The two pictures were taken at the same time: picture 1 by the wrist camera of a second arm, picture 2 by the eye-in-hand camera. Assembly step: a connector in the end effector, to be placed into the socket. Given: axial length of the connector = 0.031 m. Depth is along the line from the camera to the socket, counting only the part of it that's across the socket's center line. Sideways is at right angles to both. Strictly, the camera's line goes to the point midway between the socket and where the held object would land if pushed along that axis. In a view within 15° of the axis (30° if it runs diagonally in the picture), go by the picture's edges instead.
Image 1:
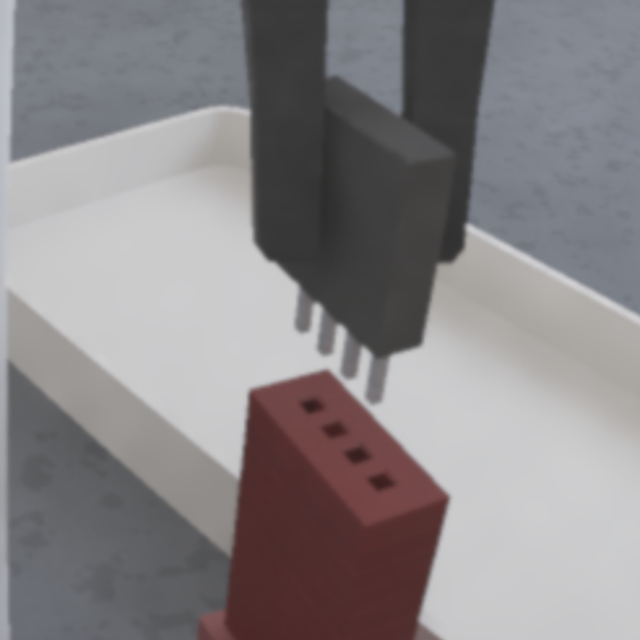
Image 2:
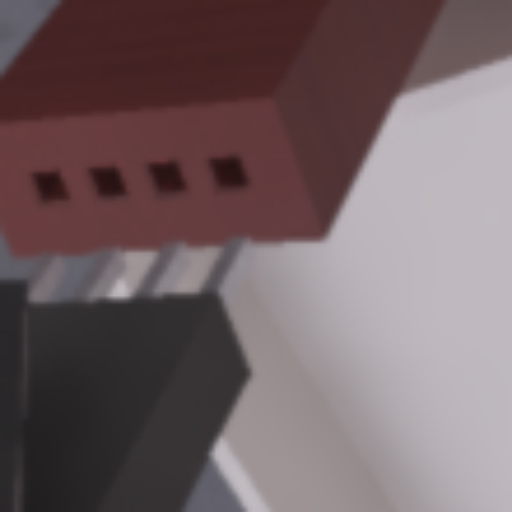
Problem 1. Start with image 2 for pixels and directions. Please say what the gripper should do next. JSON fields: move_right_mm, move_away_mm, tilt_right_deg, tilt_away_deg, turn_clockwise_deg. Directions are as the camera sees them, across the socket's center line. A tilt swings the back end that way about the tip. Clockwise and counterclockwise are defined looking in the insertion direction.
{"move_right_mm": -3.2, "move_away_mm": 3.0, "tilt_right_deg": 0, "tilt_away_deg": 0, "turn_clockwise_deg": 1}

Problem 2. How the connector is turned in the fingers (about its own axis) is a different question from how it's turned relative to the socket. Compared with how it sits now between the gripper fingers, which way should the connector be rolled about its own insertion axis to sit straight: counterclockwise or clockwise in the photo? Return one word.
clockwise

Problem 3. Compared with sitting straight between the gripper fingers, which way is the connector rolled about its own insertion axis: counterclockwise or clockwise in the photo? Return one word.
counterclockwise
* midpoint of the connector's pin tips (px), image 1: [336, 364]
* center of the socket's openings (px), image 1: [345, 440]
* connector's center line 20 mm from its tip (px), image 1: [357, 211]
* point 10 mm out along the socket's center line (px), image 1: [356, 371]
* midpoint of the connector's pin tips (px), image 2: [145, 255]
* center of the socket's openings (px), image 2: [136, 182]
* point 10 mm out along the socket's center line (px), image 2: [76, 273]
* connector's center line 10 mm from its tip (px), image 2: [82, 357]
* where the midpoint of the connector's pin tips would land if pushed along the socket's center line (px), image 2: [190, 181]
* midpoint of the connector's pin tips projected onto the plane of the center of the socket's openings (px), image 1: [328, 418]
